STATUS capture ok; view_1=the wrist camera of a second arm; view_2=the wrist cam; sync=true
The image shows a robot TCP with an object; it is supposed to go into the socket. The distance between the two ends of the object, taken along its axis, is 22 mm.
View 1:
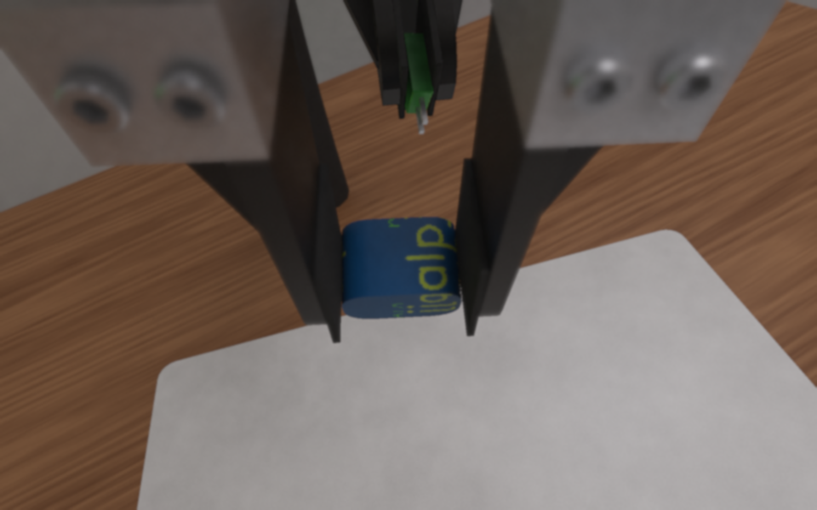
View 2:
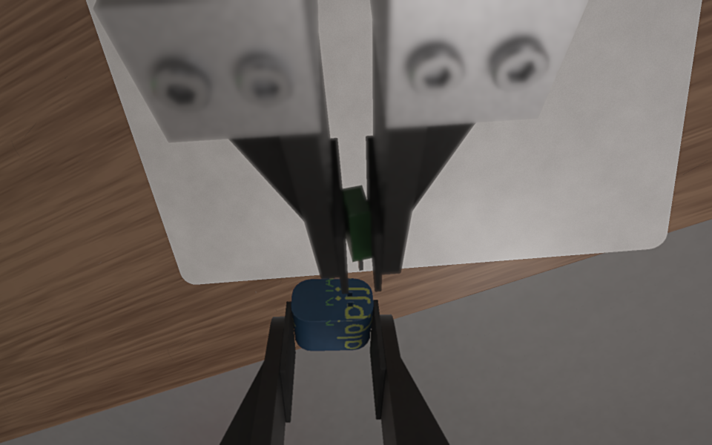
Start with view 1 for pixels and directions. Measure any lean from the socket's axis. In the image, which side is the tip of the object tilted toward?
Right
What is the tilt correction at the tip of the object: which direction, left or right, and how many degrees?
Left, 4°
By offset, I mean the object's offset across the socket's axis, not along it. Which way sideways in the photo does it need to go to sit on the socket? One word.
left
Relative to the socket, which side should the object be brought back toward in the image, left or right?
Left
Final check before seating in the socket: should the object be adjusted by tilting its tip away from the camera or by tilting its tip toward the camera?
It should be adjusted by tilting its tip 5° toward the camera.
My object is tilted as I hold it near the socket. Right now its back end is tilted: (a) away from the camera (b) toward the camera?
b
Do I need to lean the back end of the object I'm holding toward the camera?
No.
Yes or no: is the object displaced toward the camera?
Yes
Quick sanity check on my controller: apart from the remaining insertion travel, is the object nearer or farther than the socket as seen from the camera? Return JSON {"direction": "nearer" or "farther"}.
{"direction": "nearer"}
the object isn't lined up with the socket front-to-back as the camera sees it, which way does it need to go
back, away from the camera
